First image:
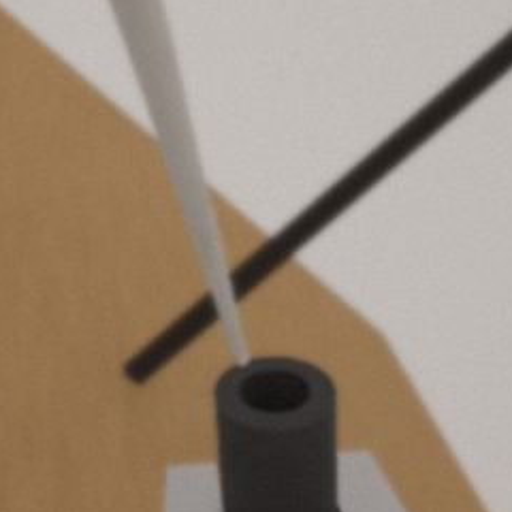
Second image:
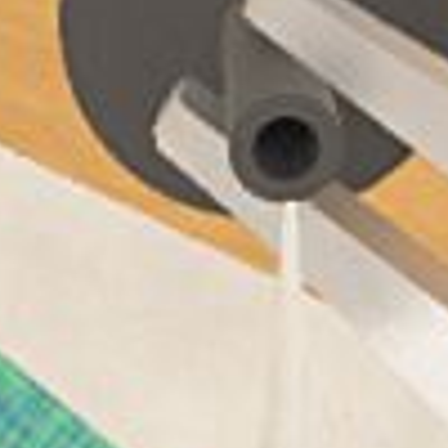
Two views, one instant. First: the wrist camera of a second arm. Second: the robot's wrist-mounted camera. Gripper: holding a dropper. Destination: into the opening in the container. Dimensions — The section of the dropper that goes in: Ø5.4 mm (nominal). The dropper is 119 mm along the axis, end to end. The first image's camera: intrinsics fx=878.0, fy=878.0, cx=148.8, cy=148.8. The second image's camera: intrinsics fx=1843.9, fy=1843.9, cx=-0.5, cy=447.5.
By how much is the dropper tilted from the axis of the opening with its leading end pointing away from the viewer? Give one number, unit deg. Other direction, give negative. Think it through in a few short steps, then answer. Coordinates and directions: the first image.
If it were straight, the dropper would be seen about 56° from end-on
It's seen about 51° from end-on
Its tail end leans 56 - 51 = 5° toward the viewer, so its leading end points away from the viewer
=> 5

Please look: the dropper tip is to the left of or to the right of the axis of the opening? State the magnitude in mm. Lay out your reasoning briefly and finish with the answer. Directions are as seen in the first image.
Leading end at (242, 361), opening at (274, 390)
Gap along the axis ≈ 5.6 mm
Pushed straight in, it lands at (245, 411)
Its miss has a component of 30.3 px to the left
Scale that way ≈ 10.37 px/mm
Offset = 30.3 / 10.37 = 2.9 mm
=> left, 2.9 mm

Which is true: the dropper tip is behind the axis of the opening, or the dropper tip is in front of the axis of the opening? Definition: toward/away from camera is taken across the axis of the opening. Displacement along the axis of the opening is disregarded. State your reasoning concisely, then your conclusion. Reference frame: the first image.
The first image: leading end at (242, 361), opening at (274, 390)
The second image: leading end at (290, 205), opening at (285, 149)
Let g be the gap along the axis, d the offset away from the first image's camera, and s the offset to the right in the first image
s ≈ -2.9 mm
In the first image it looks 2.6 mm out along the axis: 0.81 g + 0.59 d + 0.01 s = 2.6
In the second image it looks 5.7 mm out along the axis: 0.29 g - 0.77 d - 0.57 s = 5.7
Solving: g = 5.6 mm, d = -3.2 mm
=> in front

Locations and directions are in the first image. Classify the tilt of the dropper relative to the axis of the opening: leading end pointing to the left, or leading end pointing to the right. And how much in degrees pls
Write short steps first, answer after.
Leading end at (242, 361)
30 mm back along its center line: (157, 70)
If it were straight, that would be at (225, 48)
The difference has a component of 67.0 px to the left
At about 12.41 px/mm, that's 67.0 / 12.41 = 5.4 mm
Its tail end leans asin(5.4 / 30) = 10° that way, so its leading end points to the right
=> right, 10 degrees

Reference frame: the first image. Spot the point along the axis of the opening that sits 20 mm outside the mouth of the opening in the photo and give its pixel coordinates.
(266, 205)

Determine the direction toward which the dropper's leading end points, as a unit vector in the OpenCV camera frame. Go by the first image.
[0.27, 0.87, 0.41]

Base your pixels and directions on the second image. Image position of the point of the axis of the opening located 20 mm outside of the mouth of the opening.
(295, 209)

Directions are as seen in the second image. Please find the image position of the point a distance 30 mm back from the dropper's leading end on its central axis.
(288, 371)

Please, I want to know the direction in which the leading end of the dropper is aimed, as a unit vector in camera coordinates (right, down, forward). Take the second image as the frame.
[0.13, -0.60, 0.79]

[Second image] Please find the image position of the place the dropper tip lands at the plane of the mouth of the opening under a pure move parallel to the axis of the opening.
(287, 188)
